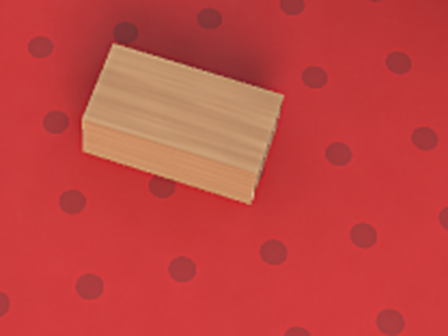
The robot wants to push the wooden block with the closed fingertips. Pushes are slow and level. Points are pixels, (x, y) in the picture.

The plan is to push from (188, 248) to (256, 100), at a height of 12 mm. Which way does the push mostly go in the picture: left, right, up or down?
up

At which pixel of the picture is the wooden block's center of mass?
(181, 123)

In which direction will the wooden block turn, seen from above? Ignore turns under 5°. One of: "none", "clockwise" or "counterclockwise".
counterclockwise
